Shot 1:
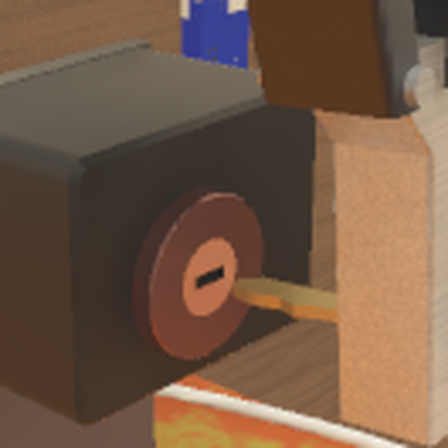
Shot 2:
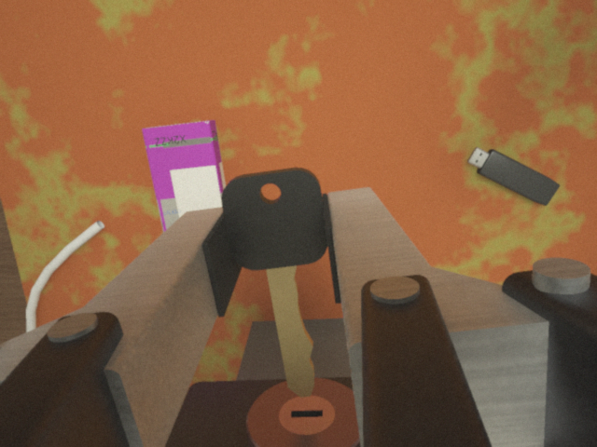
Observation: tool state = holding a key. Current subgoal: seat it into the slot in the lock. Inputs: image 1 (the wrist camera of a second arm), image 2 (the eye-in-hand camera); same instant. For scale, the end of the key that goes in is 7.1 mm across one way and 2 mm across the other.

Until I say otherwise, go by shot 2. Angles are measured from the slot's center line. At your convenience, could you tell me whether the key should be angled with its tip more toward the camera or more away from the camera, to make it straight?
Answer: Toward
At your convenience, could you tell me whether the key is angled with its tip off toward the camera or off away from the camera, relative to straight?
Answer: Away
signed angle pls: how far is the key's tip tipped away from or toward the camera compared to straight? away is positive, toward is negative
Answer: +2.3°
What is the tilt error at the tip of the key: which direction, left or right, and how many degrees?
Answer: Right, 4.8°
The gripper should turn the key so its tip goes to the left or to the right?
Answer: So the tip goes to the left.
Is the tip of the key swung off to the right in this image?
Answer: Yes.
